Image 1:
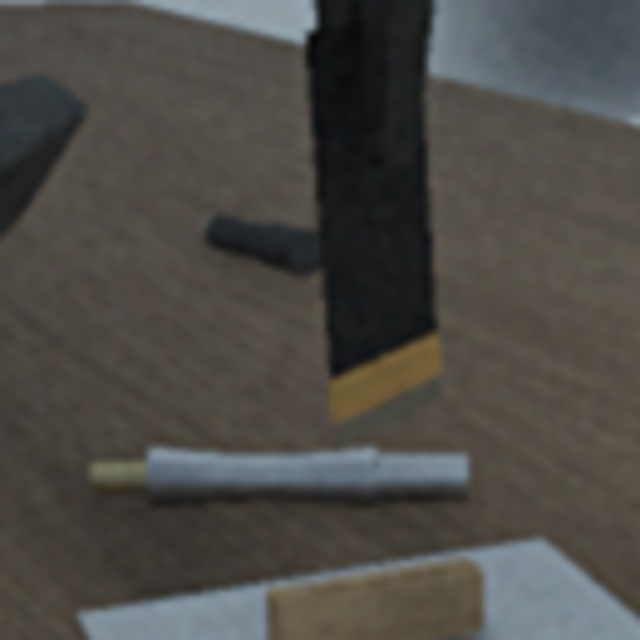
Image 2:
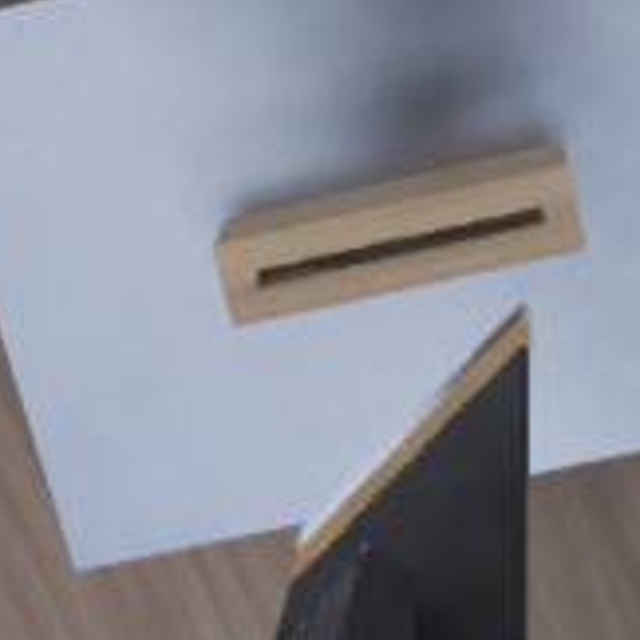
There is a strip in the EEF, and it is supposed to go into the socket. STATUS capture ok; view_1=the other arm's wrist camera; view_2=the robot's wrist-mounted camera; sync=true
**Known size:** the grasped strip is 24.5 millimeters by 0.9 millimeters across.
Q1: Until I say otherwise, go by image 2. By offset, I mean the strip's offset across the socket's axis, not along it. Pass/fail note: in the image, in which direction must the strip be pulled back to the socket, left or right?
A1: Left

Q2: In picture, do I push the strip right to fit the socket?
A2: No

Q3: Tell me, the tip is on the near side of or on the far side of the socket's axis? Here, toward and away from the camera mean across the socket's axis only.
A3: far side

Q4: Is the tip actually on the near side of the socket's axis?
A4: no

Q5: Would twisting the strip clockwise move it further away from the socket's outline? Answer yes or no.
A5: No

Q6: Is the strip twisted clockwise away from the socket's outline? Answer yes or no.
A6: No

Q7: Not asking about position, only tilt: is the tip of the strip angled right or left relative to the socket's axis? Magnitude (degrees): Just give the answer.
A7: 3 degrees right

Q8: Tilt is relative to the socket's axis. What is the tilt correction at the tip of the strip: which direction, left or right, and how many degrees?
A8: Left, 3°

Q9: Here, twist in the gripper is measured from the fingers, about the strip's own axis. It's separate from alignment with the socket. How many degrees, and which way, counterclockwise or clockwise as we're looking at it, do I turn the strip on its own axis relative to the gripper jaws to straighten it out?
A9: 6 degrees counterclockwise

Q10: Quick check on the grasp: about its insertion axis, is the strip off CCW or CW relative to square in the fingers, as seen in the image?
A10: CW

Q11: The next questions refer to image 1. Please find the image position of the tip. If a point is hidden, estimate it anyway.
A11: (390, 424)

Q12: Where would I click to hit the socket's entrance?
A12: (376, 581)

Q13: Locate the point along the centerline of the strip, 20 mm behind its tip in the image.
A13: (381, 285)

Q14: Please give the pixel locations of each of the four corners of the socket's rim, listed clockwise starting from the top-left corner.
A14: (291, 593), (455, 566), (459, 569), (294, 597)

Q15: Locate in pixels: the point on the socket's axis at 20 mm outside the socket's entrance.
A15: (374, 451)

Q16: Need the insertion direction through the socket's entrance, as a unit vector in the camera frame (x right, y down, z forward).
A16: [-0.02, 0.96, 0.27]

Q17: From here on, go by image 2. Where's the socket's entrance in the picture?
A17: (398, 247)

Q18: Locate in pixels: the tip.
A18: (414, 421)

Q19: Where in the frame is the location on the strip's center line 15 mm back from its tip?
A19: (401, 497)

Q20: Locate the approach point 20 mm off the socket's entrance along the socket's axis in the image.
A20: (394, 314)

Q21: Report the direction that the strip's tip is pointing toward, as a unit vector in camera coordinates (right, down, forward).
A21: [0.06, -0.34, 0.94]

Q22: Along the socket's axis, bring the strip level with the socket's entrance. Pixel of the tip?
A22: (417, 320)

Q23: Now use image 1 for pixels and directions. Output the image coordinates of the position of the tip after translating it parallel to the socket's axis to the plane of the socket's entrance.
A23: (392, 598)
